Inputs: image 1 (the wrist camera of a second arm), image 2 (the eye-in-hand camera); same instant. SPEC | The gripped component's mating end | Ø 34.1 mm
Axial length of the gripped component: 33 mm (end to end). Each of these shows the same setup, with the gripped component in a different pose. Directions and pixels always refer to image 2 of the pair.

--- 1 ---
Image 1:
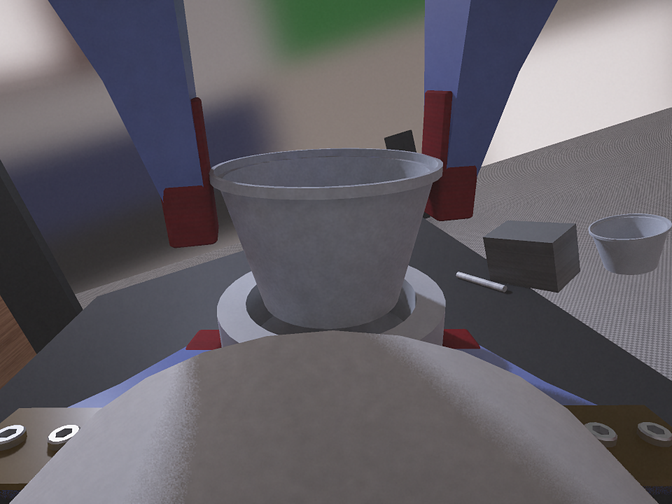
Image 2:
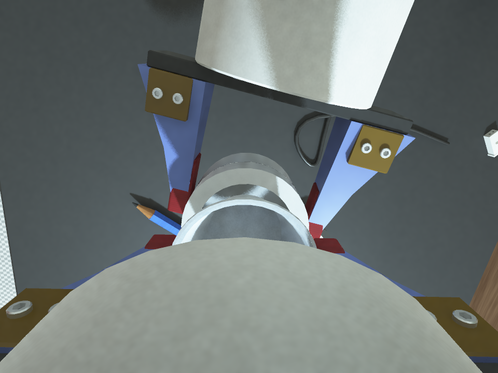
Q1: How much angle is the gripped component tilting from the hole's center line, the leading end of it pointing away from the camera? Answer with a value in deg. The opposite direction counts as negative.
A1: 0

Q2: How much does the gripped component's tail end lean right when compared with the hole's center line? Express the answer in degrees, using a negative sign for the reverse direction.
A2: 0
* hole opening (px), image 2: [245, 230]

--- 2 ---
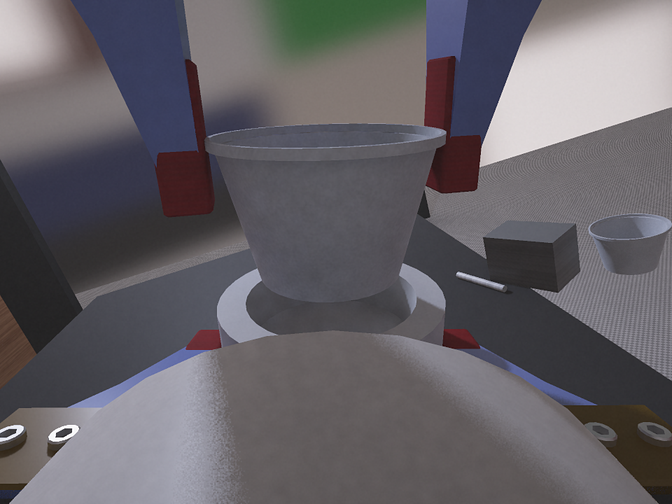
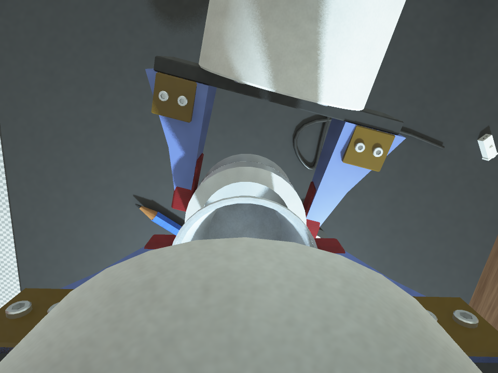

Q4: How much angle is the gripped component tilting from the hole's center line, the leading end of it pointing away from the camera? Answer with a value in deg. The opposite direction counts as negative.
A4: 0

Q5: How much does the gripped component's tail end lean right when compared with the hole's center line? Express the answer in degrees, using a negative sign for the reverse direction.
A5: 0
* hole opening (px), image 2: [245, 226]

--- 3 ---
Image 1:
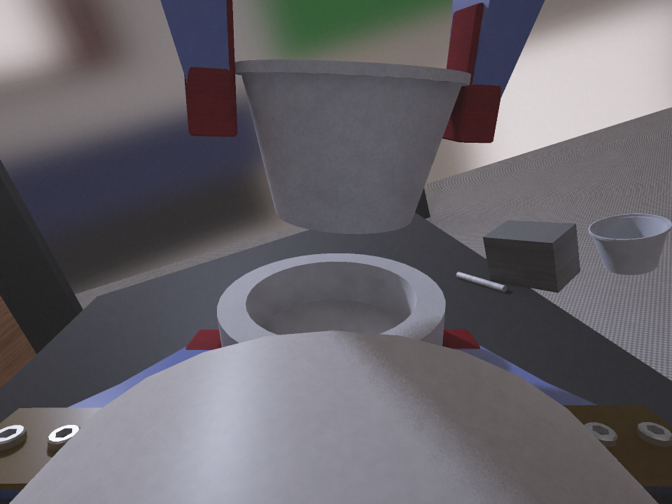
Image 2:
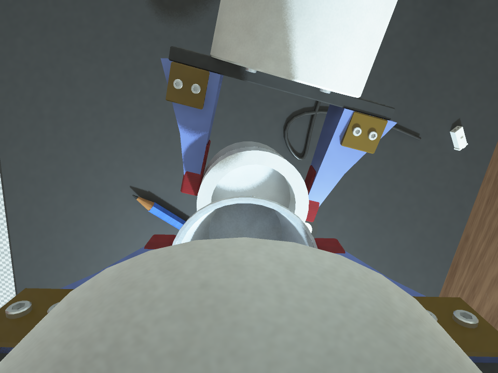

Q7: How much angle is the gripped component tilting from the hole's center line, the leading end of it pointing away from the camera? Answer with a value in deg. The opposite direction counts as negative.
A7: 1

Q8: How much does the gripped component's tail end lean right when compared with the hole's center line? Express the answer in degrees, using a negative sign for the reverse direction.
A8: -4
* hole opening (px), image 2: [253, 206]

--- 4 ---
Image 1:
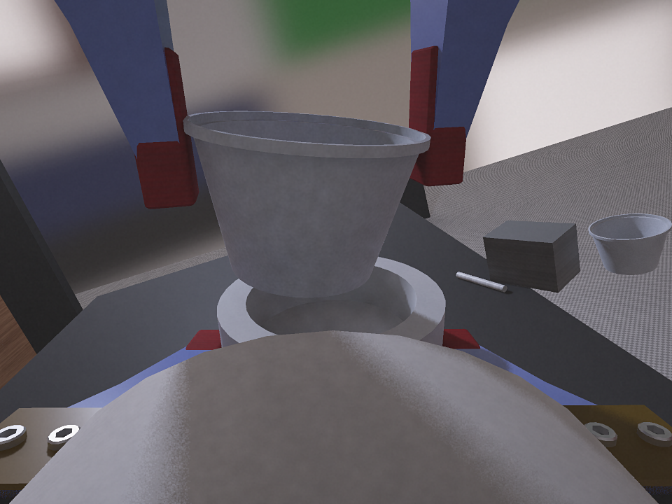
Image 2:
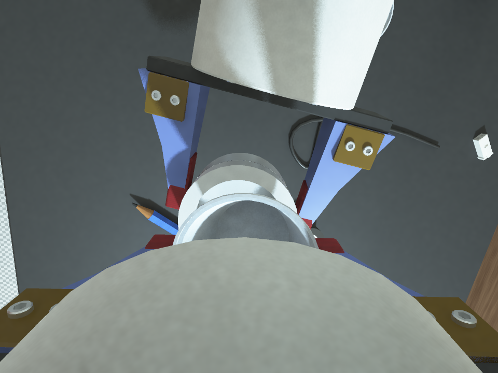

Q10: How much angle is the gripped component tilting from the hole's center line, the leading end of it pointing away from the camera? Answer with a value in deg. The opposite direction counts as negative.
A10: 3

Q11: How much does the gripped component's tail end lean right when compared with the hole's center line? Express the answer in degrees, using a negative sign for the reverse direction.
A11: -6
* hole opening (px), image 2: [238, 224]
